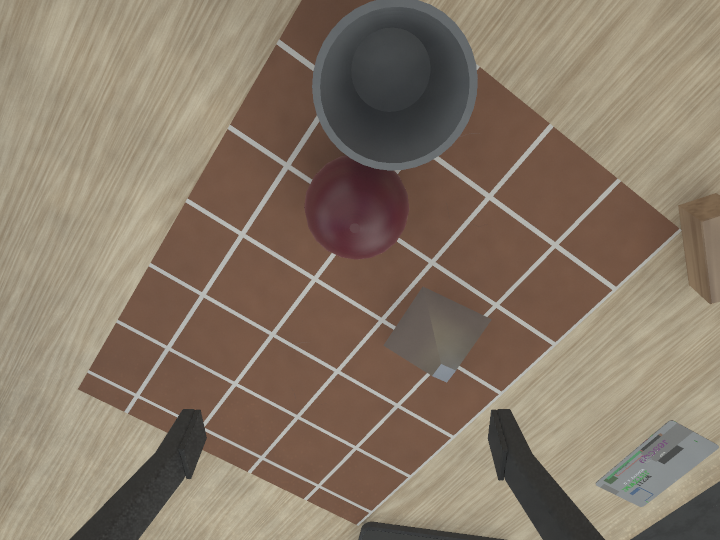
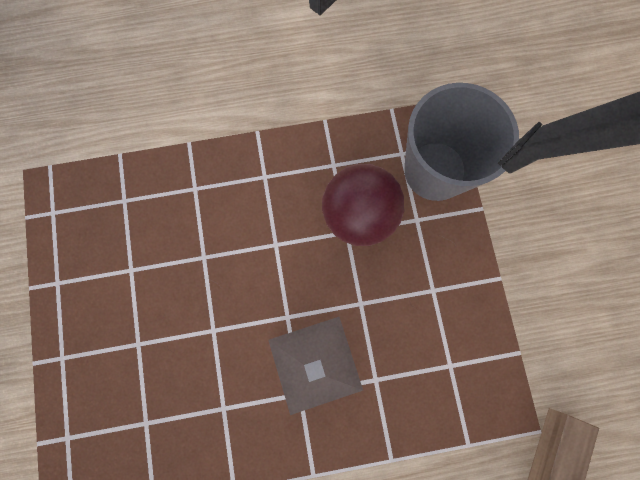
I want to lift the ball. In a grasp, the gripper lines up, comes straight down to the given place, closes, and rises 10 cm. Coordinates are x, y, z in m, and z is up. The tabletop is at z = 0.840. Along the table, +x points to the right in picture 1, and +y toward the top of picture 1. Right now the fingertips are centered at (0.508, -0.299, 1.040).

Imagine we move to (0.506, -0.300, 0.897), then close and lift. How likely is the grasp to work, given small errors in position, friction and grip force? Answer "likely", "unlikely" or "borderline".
unlikely

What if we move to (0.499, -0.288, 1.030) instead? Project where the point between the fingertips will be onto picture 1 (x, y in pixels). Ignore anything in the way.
(315, 370)

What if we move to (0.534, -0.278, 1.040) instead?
(440, 368)

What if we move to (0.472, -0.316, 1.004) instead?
(251, 384)

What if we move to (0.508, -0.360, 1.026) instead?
(348, 521)
